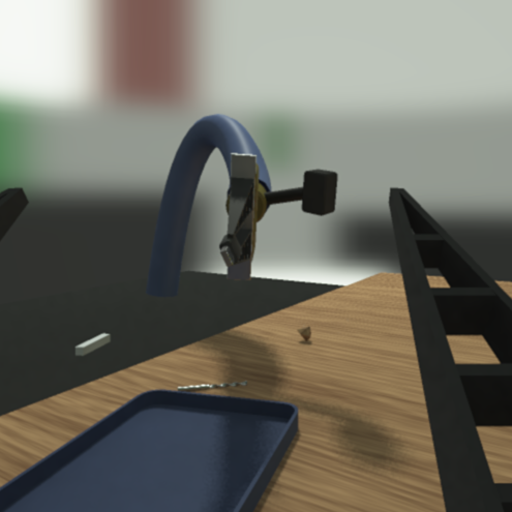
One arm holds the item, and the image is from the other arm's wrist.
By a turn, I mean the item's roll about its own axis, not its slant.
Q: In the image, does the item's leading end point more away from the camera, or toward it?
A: Toward

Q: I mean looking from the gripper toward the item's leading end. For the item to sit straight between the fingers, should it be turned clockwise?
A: No

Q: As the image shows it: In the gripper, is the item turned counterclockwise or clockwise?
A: Counterclockwise

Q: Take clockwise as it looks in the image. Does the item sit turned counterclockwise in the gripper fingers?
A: Yes

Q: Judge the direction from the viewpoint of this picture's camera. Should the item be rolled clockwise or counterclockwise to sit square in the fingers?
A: Clockwise
